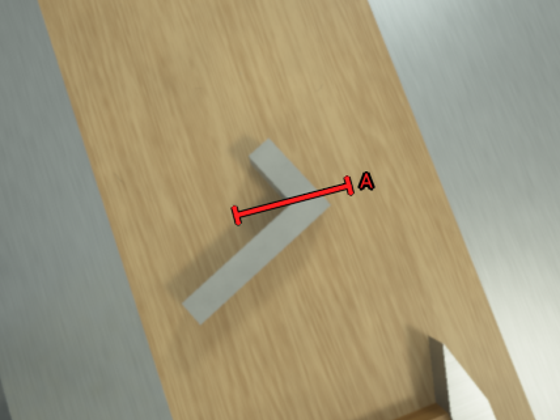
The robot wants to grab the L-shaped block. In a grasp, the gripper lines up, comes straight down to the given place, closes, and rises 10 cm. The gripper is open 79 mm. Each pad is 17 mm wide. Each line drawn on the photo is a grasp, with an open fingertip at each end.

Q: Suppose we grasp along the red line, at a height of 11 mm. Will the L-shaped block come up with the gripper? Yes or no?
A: Yes
